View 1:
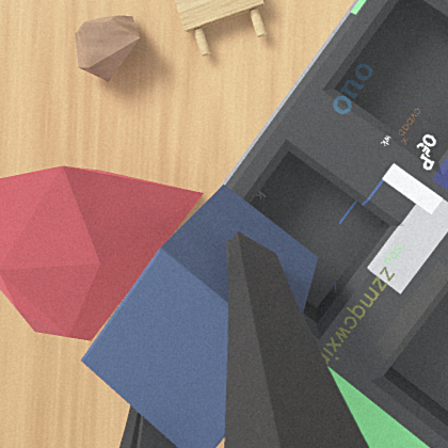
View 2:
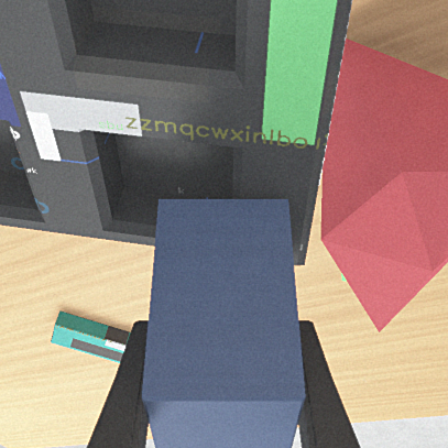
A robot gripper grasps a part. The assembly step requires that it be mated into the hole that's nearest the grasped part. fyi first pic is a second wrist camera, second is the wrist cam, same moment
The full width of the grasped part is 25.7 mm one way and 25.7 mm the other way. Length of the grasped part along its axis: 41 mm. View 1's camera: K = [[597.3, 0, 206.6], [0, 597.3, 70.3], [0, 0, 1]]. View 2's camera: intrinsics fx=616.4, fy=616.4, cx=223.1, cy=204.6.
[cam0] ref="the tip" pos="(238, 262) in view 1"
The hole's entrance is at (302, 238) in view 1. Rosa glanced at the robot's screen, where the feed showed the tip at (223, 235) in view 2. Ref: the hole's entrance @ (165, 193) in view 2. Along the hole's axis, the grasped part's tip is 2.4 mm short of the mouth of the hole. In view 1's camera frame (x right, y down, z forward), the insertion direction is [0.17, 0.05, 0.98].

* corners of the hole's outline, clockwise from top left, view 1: (288, 151), (391, 227), (317, 326), (217, 248)
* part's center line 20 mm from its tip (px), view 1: (214, 301)
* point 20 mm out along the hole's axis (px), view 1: (301, 261)
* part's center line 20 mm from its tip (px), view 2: (223, 318)
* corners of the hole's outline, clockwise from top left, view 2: (90, 137), (231, 154), (230, 242), (110, 226)
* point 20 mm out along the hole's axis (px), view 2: (141, 272)
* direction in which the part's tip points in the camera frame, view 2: [0.00, -0.78, 0.63]
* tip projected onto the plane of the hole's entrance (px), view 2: (225, 226)
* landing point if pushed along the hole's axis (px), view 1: (239, 259)
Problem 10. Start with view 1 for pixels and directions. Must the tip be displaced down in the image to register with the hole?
no
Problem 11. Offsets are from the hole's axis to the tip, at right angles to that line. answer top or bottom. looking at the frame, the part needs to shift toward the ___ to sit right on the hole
top
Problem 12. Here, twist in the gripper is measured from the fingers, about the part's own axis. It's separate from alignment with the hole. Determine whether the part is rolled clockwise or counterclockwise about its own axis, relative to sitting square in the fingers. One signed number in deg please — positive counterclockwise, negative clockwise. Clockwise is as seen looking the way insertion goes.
0
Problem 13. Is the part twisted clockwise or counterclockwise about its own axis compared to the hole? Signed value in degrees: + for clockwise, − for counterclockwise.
0
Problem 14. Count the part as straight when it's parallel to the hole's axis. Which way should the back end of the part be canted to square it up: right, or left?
It should be canted right.
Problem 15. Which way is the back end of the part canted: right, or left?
It's canted left.
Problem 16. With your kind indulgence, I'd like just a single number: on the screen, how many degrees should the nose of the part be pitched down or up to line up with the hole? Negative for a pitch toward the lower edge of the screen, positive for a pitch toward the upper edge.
-7°
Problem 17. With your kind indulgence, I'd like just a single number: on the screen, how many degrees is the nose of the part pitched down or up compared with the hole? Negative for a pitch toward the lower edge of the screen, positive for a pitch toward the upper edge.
+7°
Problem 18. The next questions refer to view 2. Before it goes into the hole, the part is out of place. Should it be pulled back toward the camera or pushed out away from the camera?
Pulled back
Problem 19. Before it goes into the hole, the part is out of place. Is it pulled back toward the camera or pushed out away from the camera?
Pushed out
